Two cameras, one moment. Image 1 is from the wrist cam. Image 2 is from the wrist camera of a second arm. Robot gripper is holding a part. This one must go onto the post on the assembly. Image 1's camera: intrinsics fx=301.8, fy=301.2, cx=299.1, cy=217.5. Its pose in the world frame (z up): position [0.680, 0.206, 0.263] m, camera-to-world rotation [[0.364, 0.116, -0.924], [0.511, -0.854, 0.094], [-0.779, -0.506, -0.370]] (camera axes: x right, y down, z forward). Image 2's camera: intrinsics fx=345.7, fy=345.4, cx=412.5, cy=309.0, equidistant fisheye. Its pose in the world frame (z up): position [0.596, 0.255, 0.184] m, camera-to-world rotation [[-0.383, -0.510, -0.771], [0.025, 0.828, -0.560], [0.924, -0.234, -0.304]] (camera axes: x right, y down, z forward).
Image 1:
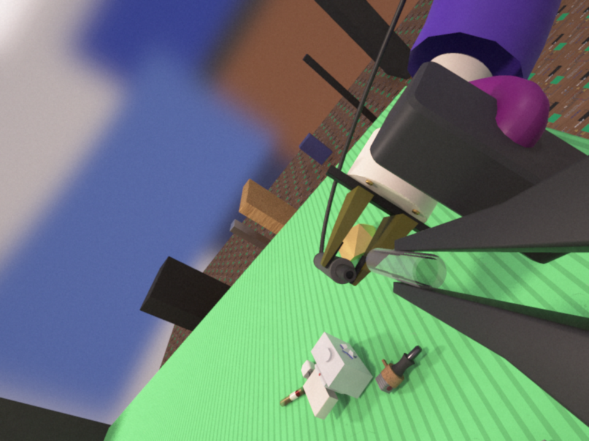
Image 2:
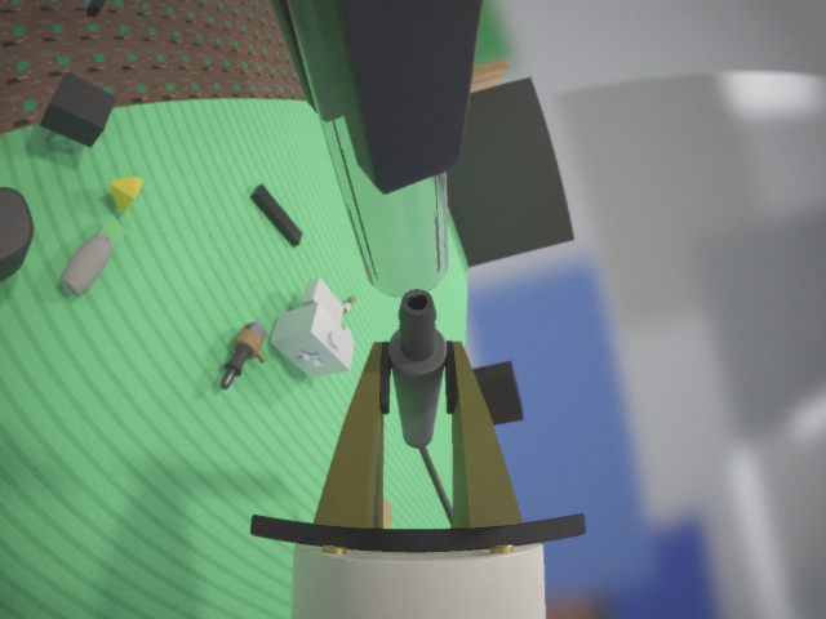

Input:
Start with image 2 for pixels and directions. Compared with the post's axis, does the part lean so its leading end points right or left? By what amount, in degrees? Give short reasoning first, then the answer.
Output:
Leading end at (406, 264)
10 mm back along its center line: (398, 214)
If it were straight, that would be at (404, 212)
The difference has a component of 6.2 px left
At about 7.94 px/mm, that's 6.2 / 7.94 = 0.8 mm
Its tail end leans asin(0.8 / 10) = 5° that way, so its leading end points right
=> 5° right

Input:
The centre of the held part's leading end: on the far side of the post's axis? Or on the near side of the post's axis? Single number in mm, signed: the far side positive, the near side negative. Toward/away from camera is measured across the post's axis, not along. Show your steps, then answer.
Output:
Image 2: leading end at (406, 264), post at (417, 301)
Image 1: leading end at (377, 260), post at (349, 274)
Let g be the gap along the axis, d the offset away from image 2's camera, and s the offset to the right in image 2
s ≈ -1.8 mm
In image 2 it looks 5.5 mm out along the axis: 0.58 g + 0.82 d + 0.02 s = 5.5
In image 1 it looks -12.3 mm across the axis (down is positive): 1.0 d - 0.08 s = -12.3
Solving: g = 27.1 mm, d = -12.4 mm
=> -12.4

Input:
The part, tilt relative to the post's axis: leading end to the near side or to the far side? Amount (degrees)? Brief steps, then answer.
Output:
If it were straight, the part would be seen about 42° from end-on
It's seen about 41° from end-on
Its tail end leans 42 - 41 = 1° to the near side, so its leading end points to the far side
=> 1° to the far side

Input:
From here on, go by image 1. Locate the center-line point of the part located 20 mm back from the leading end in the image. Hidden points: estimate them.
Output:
(396, 264)

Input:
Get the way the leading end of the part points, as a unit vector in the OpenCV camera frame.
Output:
[-0.13, 0.06, 0.99]

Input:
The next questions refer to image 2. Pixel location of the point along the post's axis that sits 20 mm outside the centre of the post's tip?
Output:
(416, 239)

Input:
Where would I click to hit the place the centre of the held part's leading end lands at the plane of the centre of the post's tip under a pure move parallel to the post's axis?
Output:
(410, 349)

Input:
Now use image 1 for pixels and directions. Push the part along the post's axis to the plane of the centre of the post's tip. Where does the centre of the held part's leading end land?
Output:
(363, 257)

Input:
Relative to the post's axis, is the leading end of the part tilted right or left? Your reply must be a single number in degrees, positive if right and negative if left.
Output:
-4

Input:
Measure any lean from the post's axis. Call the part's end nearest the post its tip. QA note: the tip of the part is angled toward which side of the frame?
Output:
Left
